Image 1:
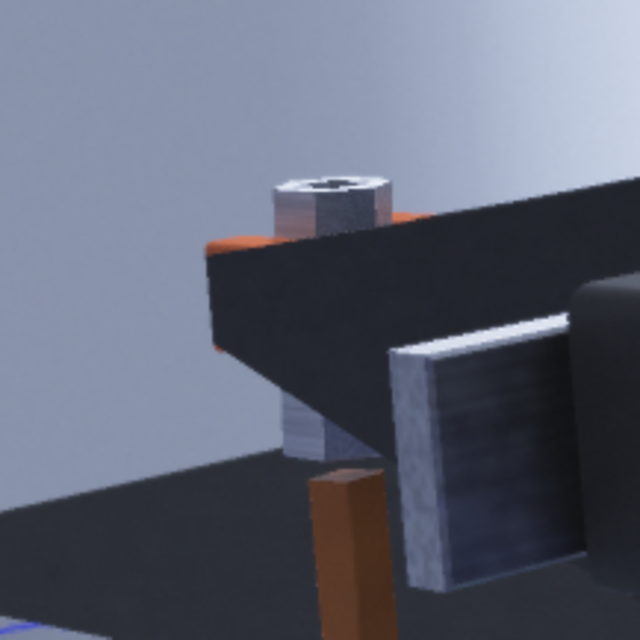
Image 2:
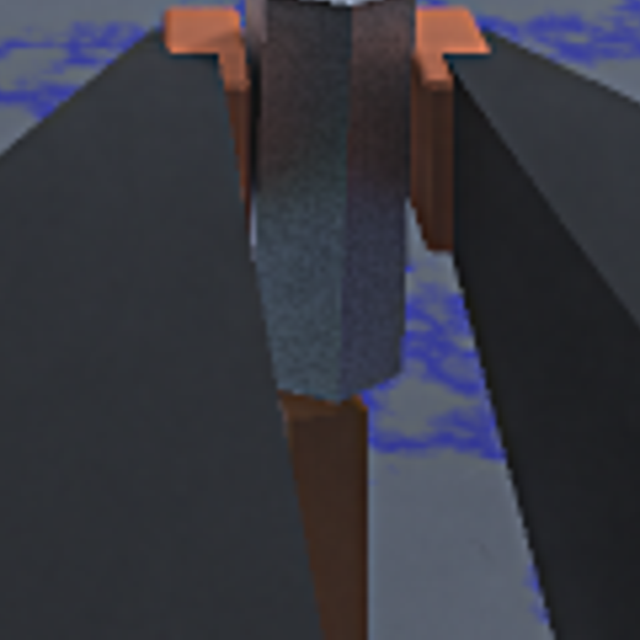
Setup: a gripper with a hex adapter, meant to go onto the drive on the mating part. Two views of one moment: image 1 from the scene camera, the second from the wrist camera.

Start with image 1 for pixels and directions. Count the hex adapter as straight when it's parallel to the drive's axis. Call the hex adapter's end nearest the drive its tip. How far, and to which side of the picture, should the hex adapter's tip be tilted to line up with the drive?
3° to the right
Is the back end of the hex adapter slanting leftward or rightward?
It slants rightward.
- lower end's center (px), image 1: (342, 450)
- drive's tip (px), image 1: (346, 475)
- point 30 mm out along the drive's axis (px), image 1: (323, 214)
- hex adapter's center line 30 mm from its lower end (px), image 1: (332, 188)
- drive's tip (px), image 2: (317, 394)
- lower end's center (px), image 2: (316, 357)
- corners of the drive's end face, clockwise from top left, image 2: (267, 378), (344, 370), (369, 410), (289, 419)
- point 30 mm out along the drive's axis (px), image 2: (317, 11)
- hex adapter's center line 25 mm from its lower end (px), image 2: (327, 42)
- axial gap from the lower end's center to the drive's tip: 2.9 mm
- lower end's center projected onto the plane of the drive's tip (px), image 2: (316, 393)
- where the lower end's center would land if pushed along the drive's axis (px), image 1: (344, 475)
